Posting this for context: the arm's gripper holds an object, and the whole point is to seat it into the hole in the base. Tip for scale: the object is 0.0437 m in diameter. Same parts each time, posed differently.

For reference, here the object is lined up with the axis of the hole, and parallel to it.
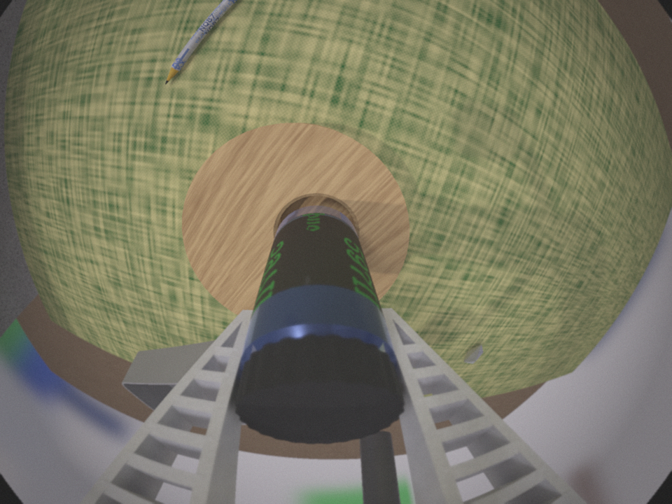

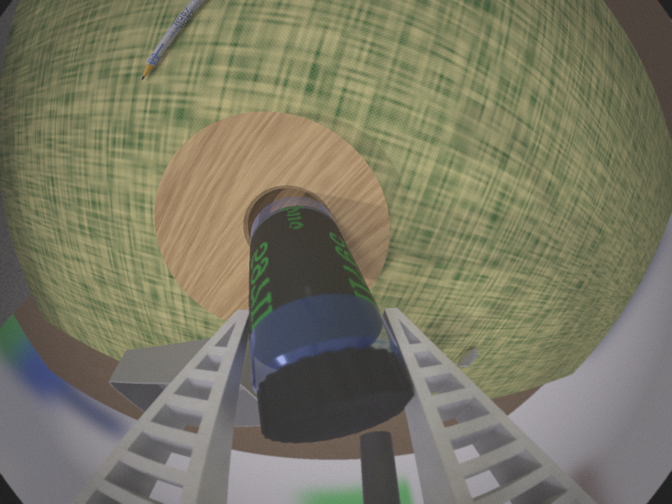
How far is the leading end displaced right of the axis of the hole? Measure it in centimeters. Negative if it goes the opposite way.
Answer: +0.3

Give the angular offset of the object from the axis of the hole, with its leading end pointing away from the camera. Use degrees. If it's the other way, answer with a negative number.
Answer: -4

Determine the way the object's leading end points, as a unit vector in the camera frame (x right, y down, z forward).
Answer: [-0.25, -0.56, 0.79]

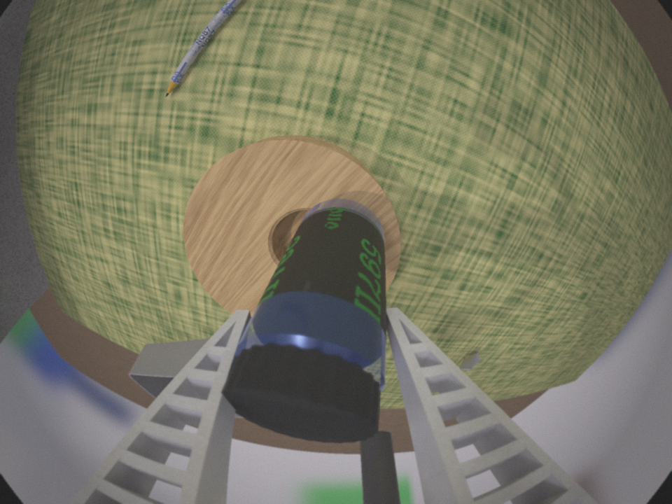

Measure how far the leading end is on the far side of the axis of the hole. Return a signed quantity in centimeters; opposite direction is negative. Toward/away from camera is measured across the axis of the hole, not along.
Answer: -1.5

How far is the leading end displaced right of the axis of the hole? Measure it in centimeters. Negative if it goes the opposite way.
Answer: +1.8

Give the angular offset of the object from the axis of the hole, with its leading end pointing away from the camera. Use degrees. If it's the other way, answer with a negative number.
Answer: -4

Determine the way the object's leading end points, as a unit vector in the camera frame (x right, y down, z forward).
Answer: [0.14, -0.54, 0.83]

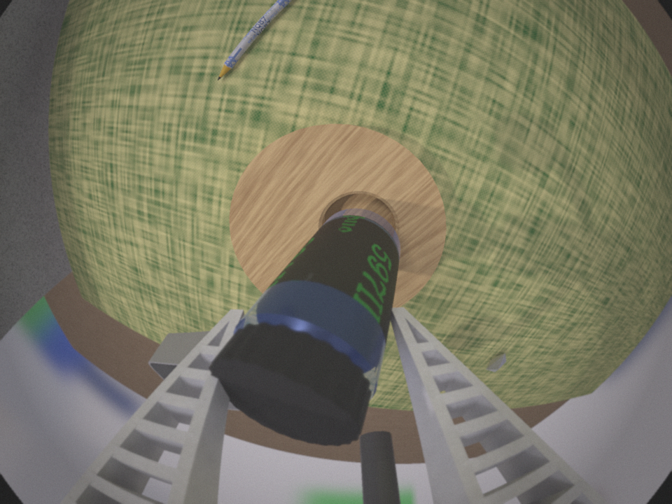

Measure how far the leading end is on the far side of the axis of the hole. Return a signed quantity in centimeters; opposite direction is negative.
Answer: 0.0

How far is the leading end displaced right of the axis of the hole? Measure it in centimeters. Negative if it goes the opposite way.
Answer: 0.0

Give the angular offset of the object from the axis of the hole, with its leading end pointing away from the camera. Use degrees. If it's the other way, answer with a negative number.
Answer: +1

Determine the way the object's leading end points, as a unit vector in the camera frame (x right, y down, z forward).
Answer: [0.28, -0.44, 0.85]

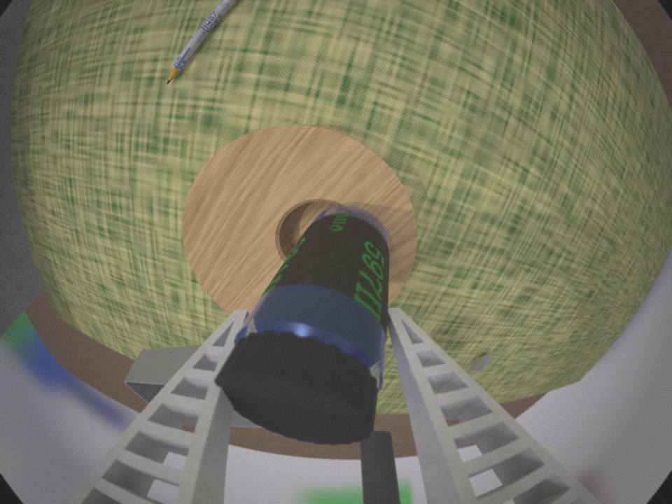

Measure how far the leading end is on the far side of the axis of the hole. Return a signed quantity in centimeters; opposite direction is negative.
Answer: -0.1

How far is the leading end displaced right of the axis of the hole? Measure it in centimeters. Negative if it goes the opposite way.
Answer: +1.5

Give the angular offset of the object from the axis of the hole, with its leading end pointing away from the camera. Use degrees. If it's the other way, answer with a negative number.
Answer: 0

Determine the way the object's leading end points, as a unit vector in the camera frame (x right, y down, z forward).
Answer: [0.19, -0.47, 0.86]
